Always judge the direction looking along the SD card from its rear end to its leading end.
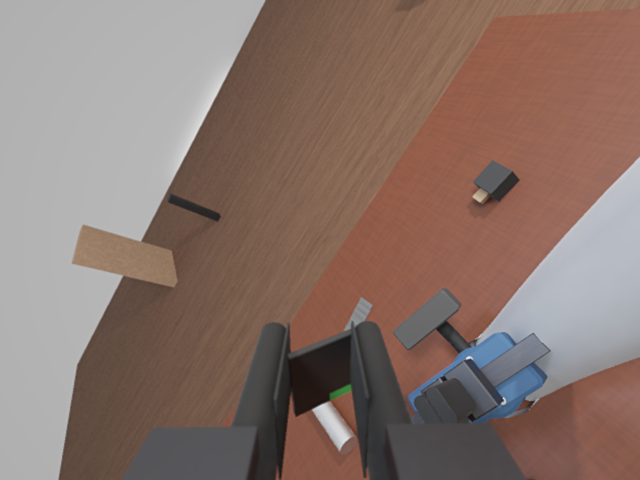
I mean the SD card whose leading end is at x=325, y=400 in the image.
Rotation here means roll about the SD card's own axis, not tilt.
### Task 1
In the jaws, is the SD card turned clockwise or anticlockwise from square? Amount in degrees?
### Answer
anticlockwise, 25 degrees

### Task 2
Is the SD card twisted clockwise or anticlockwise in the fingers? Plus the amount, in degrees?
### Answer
anticlockwise, 25 degrees
